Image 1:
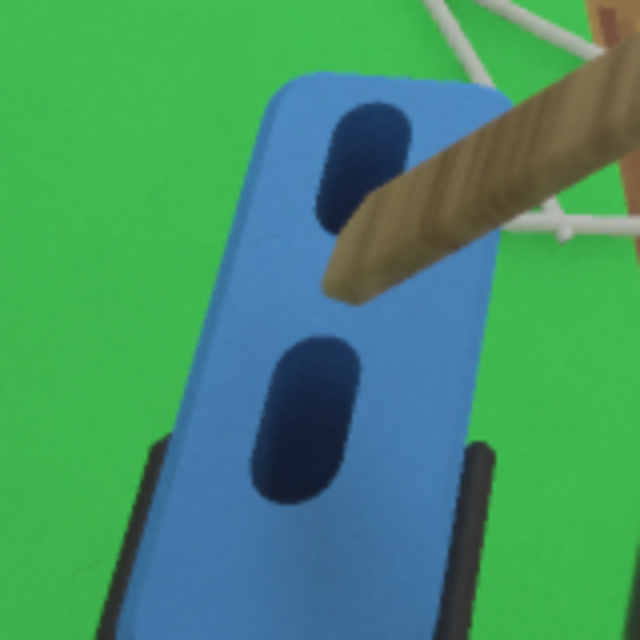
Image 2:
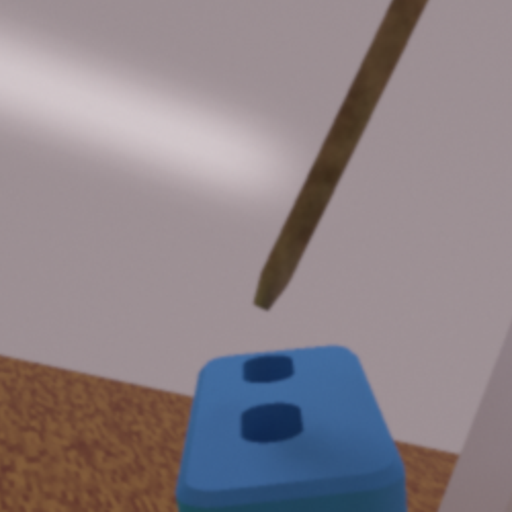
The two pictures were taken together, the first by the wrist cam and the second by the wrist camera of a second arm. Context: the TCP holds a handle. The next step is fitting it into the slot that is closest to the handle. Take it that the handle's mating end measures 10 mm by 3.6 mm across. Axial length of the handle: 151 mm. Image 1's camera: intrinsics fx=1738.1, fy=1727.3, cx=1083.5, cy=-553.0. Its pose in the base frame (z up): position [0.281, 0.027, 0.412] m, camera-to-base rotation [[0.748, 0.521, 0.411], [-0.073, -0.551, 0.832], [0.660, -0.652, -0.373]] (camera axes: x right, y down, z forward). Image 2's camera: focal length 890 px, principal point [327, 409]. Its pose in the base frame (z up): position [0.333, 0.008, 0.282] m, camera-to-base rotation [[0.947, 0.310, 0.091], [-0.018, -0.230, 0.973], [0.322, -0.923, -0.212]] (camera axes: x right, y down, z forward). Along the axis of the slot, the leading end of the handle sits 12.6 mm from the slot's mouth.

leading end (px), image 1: [340, 263]
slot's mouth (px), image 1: [306, 417]
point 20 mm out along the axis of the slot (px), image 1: [318, 314]
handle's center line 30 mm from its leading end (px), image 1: [568, 129]
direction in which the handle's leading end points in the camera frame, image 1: [-0.76, 0.53, 0.37]
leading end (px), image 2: [262, 304]
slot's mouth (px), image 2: [271, 421]
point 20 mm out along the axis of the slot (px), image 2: [252, 254]
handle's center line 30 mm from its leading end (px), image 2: [376, 70]
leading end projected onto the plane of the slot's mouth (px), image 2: [273, 401]
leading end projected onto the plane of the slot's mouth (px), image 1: [332, 328]
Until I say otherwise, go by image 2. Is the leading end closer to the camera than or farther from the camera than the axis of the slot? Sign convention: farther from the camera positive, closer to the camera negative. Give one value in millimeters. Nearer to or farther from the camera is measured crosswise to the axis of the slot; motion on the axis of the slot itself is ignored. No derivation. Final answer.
+7
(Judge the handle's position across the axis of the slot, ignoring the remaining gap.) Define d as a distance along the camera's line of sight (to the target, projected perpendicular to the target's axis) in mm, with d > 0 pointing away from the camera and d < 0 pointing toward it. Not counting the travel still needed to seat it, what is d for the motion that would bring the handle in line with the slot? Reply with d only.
-7
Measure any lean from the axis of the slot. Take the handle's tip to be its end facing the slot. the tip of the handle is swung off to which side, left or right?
left
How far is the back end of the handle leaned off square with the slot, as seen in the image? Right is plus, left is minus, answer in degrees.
32°
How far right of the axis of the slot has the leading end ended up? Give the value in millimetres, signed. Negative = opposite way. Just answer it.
0
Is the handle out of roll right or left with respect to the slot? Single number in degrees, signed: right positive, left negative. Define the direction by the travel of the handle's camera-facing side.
-7
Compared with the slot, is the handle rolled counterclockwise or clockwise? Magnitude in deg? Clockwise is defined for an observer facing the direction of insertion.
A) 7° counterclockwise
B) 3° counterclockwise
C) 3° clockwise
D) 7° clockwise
D
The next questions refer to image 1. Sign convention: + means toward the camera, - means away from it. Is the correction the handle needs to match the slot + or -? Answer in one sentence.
The correction is +.
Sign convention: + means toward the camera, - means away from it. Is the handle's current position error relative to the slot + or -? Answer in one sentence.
The error is -.
